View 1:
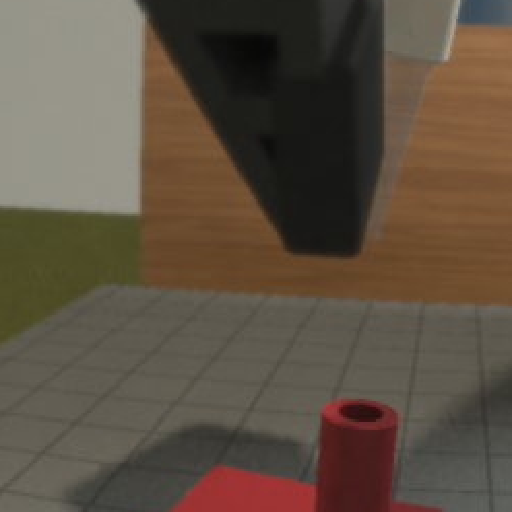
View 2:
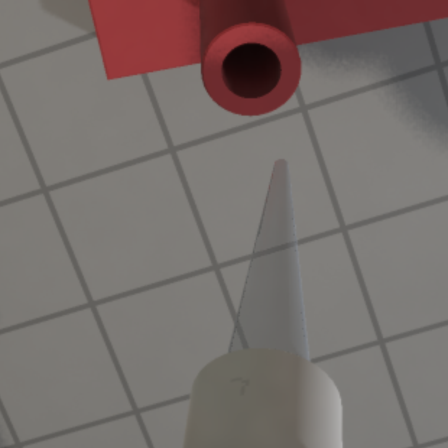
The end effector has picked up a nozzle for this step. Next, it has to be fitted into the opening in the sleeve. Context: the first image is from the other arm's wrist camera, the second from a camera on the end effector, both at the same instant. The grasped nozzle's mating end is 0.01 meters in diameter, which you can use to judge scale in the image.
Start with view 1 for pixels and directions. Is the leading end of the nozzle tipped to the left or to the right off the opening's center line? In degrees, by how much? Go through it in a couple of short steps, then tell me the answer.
Leading end at (372, 239)
50 mm back along its center line: (418, 18)
If it were straight, that would be at (396, 14)
The difference has a component of 21.5 px to the right
At about 4.71 px/mm, that's 21.5 / 4.71 = 4.6 mm
Its tail end leans asin(4.6 / 50) = 5° that way, so its leading end points to the left
So: 5 degrees left
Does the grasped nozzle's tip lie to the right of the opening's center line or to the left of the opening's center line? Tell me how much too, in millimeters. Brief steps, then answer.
Leading end at (372, 239), opening at (360, 412)
Gap along the axis ≈ 40.3 mm
Pushed straight in, it lands at (357, 408)
Its miss has a component of 3.9 px to the left
Scale that way ≈ 4.34 px/mm
Offset = 3.9 / 4.34 = 0.9 mm
So: 0.9 mm left
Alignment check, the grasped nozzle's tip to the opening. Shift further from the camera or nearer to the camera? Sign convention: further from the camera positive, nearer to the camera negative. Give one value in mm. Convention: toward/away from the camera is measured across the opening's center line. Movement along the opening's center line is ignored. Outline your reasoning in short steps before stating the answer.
View 1: leading end at (372, 239), opening at (360, 412)
View 2: leading end at (281, 164), opening at (251, 70)
Let g be the gap along the axis, d the offset away from view 1's camera, and s the offset to the right in view 1
s ≈ -0.9 mm
In view 1 it looks 38.3 mm out along the axis: 0.92 g + 0.38 d = 38.3
In view 2 it looks 2.3 mm across the axis (right is positive): 0.97 d + 0.25 s = 2.3
Solving: g = 40.6 mm, d = 2.6 mm
So: -2.6
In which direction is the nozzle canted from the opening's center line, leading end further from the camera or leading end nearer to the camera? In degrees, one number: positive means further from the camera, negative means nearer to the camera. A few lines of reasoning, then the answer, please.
If it were straight, the nozzle would be seen about 79° from end-on
It's seen about 69° from end-on
Its tail end leans 79 - 69 = 10° nearer to the camera, so its leading end points further from the camera
So: +10
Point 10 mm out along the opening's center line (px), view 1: (364, 372)
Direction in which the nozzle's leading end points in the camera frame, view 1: [-0.21, 0.94, 0.26]
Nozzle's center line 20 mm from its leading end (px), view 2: (275, 258)
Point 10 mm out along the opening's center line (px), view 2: (254, 92)
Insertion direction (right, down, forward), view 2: [0.01, -0.34, 0.94]
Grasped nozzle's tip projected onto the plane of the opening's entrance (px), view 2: (263, 61)
